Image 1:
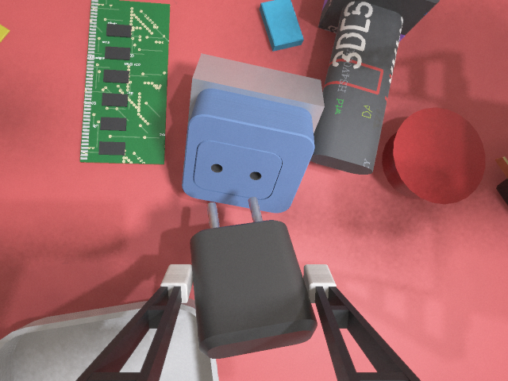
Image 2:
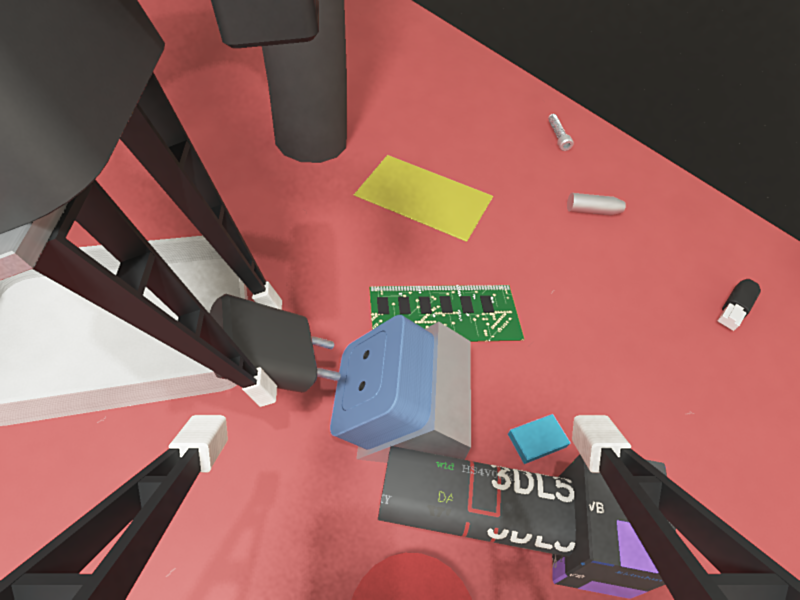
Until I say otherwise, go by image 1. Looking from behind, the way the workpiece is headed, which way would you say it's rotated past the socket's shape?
Counterclockwise.
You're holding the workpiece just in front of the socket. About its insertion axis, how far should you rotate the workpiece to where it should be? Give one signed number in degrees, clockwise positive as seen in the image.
+11°
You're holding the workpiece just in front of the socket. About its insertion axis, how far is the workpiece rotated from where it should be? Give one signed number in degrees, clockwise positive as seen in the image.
-11°
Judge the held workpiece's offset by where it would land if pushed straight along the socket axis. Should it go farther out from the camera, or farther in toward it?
Farther in toward the camera, 4 mm.
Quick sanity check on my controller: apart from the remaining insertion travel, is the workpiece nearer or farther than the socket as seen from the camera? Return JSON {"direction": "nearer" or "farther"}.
{"direction": "farther"}
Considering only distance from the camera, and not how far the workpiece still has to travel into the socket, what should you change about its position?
Move it closer to the camera
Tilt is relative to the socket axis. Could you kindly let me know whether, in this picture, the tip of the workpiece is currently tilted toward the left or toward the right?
The tip is tilted toward the left.
